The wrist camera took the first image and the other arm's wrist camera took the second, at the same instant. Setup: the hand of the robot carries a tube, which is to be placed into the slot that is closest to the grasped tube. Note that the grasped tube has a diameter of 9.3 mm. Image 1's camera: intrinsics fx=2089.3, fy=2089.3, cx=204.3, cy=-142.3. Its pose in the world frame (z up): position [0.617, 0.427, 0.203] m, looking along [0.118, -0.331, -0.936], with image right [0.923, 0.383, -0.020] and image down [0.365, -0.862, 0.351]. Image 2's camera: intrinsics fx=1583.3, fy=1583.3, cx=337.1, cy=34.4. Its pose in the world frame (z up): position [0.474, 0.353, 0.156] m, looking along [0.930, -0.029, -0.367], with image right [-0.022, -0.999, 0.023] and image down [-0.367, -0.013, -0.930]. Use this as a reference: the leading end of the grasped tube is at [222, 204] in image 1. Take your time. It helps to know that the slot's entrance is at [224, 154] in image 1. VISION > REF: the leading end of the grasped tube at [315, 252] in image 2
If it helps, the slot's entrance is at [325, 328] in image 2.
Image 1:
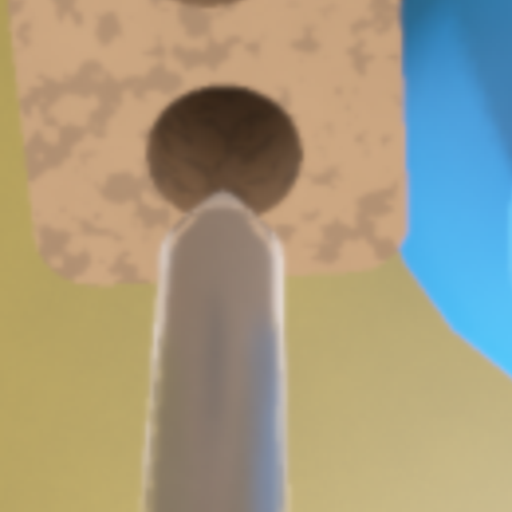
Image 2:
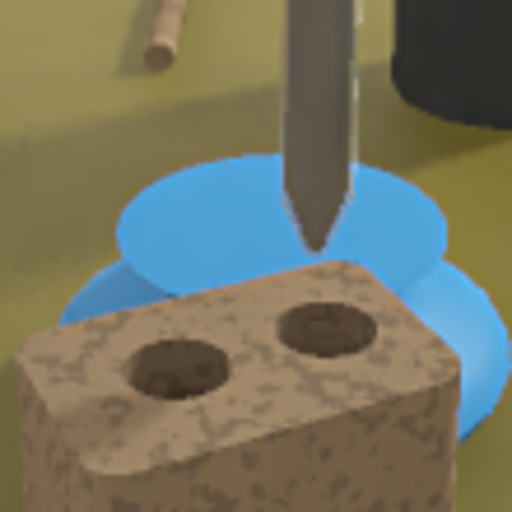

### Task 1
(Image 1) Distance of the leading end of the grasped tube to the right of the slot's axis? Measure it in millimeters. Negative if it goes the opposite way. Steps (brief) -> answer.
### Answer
Tip at [222, 204], slot at [224, 154]
Gap along the axis ≈ 11.3 mm
Pushed straight in, it lands at [224, 136]
Its miss has a component of 0.4 px to the left
Scale that way ≈ 11.84 px/mm
Offset = 0.4 / 11.84 = 0.0 mm
Answer: 0.0
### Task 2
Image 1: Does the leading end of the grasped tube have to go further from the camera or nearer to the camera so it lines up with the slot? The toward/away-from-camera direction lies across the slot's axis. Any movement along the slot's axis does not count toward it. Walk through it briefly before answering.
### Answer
Image 1: tip at [222, 204], slot at [224, 154]
Image 2: tip at [315, 252], slot at [325, 328]
Let g be the gap along the axis, d the offset away from image 1's camera, and s the offset to the right in image 1
s ≈ 0.0 mm
In image 1 it looks 3.9 mm out along the axis: 0.48 g + 0.88 d = 3.9
In image 2 it looks 9.2 mm out along the axis: 0.85 g + 0.21 d + 0.49 s = 9.2
Solving: g = 11.2 mm, d = -1.7 mm
Answer: further
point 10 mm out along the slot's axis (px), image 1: [222, 215]
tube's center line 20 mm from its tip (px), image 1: [218, 348]
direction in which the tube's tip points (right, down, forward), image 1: [0.02, -0.35, 0.94]
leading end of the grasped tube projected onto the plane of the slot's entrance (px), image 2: [313, 331]
